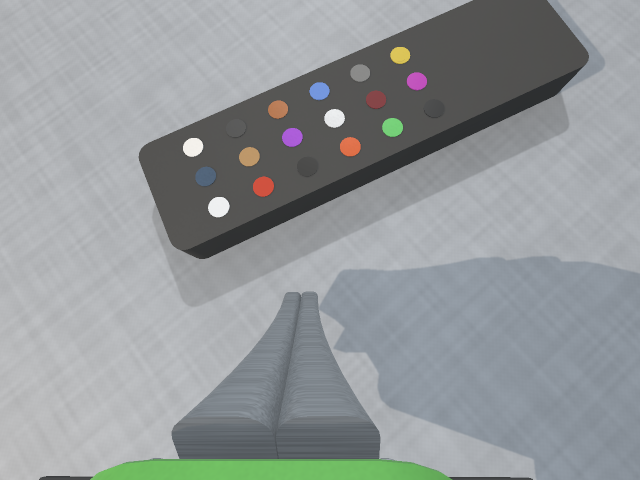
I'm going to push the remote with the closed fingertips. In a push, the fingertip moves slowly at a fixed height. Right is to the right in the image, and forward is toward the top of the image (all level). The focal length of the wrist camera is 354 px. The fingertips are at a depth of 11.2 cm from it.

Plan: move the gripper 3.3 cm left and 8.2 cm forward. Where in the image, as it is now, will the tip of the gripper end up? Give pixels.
(217, 84)

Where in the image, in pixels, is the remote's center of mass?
(363, 118)

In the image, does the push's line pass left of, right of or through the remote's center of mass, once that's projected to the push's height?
Left of it

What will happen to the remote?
It slides, and turns clockwise by about 35° (seen from above).
